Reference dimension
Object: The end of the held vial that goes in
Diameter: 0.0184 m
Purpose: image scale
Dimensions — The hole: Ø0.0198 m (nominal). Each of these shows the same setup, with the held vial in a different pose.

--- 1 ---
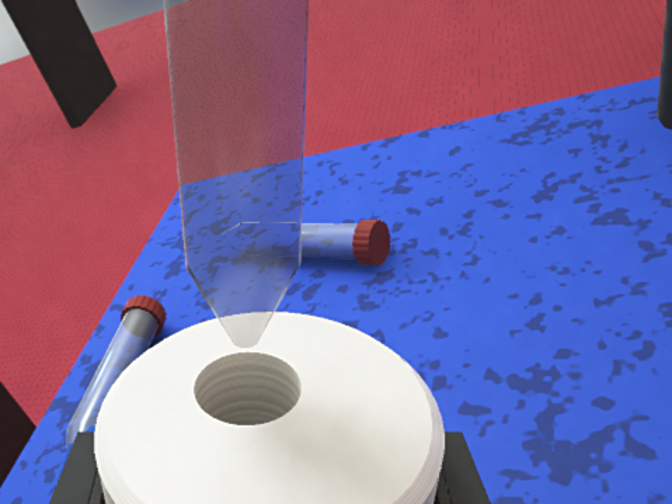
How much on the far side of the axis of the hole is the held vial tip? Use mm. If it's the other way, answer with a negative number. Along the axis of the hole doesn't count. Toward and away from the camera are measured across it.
+0.1
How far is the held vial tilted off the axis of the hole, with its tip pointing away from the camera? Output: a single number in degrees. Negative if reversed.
0

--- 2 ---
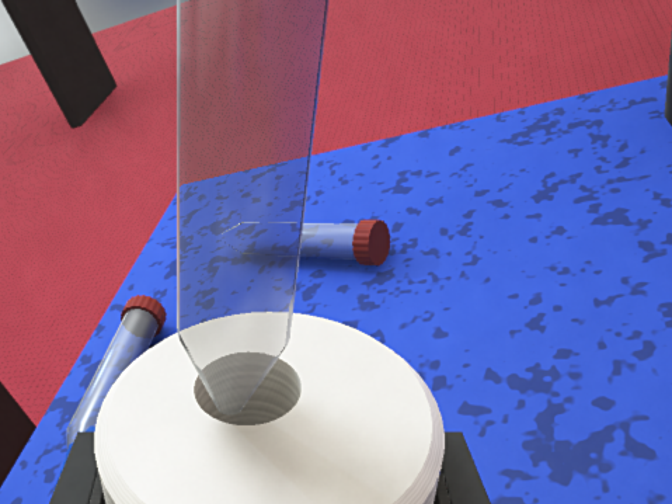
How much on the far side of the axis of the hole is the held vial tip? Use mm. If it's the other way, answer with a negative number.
-5.4
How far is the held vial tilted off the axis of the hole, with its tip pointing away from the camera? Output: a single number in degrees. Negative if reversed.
-2

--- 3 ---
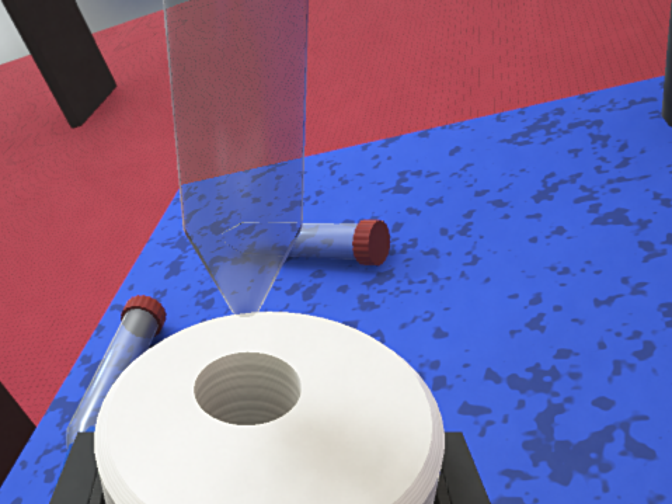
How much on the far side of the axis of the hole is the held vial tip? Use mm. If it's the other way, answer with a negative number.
0.0
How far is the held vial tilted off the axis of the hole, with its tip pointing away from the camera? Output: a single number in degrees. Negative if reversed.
0

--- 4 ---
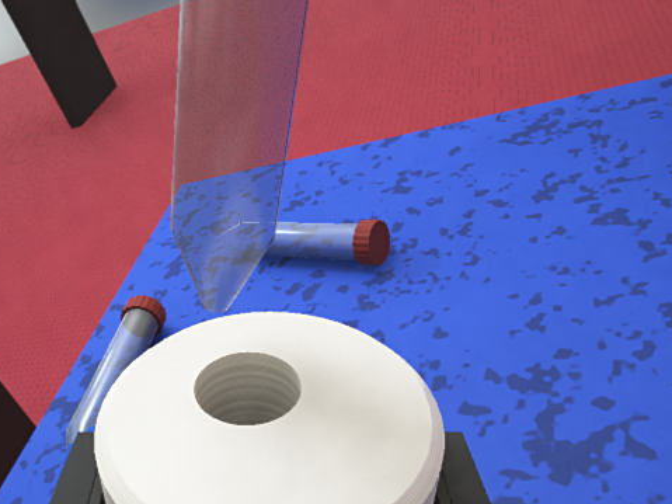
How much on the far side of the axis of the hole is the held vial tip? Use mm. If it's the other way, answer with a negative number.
+12.3
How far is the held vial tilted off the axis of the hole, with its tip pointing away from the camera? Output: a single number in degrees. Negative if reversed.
-2

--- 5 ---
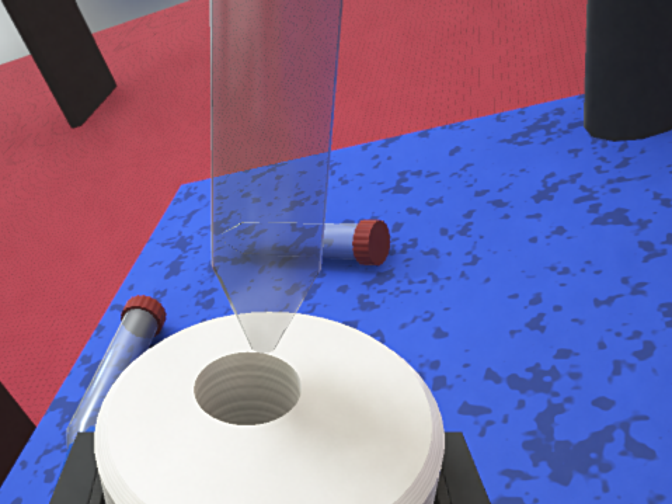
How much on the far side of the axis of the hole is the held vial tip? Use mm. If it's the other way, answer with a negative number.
+2.5
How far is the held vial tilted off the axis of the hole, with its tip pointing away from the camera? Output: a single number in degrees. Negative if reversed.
-7

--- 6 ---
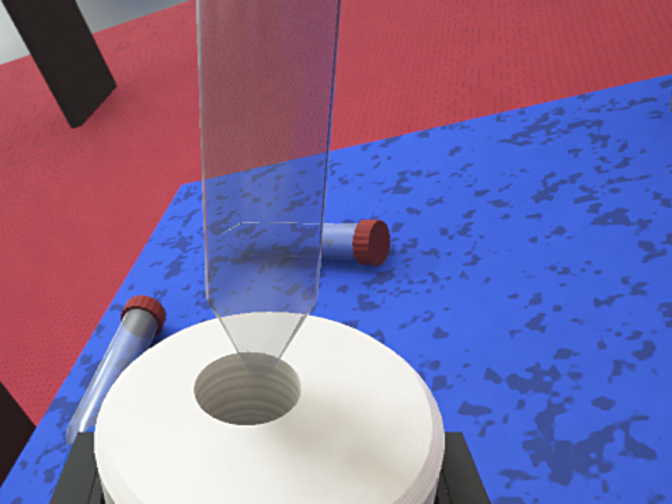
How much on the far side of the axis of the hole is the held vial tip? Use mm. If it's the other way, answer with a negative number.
-0.5
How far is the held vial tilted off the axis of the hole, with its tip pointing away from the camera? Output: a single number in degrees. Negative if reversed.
-1
